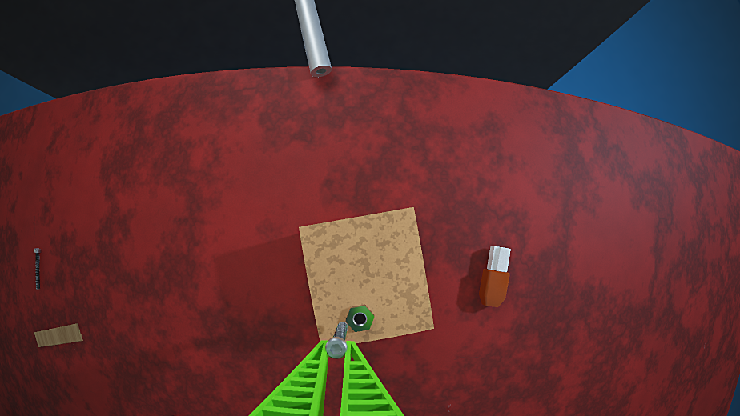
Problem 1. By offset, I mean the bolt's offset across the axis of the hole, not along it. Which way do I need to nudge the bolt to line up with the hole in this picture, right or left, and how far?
Right, 8.0 mm

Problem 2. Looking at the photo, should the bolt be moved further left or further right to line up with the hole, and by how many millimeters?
Further right, 8.0 mm

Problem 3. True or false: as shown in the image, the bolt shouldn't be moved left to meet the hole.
True

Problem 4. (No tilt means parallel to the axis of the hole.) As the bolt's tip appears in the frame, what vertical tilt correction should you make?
Tip tilted up

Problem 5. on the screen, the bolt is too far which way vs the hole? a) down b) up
a

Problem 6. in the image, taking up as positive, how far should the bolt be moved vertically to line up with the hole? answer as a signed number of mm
+2.5 mm

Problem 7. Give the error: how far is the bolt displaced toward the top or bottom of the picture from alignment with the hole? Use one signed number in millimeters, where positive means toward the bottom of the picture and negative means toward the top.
+2.5 mm
